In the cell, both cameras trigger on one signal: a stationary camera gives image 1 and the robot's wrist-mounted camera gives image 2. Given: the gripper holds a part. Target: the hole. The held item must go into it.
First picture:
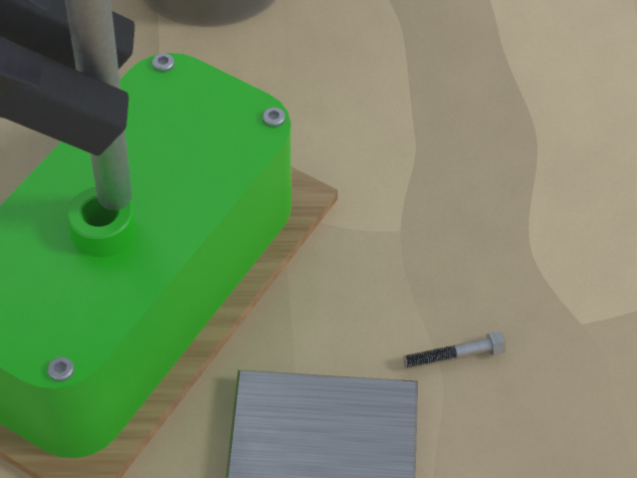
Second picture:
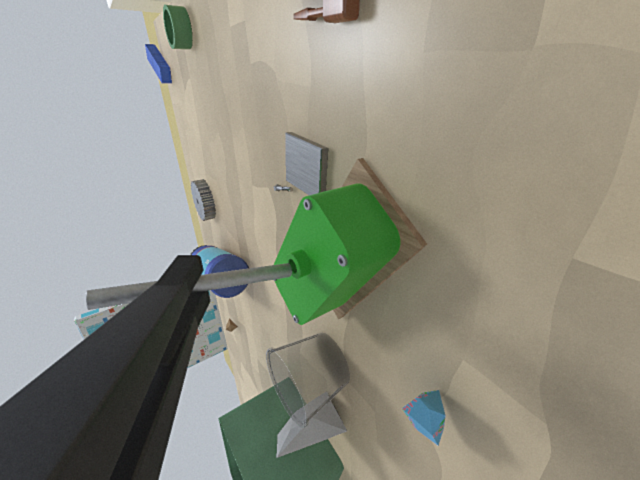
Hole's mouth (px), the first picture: (99, 210)
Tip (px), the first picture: (114, 194)
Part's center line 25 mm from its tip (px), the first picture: (106, 135)
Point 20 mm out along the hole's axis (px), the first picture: (87, 146)
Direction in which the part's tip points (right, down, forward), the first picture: [-0.07, 0.40, 0.91]
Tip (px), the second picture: (288, 270)
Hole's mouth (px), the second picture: (292, 266)
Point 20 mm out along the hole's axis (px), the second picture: (254, 281)
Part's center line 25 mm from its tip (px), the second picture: (238, 277)
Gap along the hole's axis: 0.9 mm
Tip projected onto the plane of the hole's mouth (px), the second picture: (289, 269)
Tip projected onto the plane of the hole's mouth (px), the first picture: (115, 197)
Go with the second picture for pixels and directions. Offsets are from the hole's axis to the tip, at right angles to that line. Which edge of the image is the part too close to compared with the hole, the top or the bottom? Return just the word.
bottom
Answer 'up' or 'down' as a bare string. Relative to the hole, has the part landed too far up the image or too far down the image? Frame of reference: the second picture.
down
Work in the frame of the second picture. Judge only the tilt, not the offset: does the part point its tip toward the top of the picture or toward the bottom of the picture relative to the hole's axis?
Down
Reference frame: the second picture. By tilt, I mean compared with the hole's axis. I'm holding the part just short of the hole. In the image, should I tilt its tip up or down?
Up
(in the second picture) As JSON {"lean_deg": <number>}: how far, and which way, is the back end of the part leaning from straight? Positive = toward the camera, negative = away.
{"lean_deg": 4}
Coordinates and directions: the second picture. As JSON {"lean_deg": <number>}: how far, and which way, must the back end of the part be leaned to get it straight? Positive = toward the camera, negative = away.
{"lean_deg": -4}
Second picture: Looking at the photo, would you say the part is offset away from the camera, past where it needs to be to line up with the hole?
Yes
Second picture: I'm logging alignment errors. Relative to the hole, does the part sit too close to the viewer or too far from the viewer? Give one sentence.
It sits too far from the viewer.
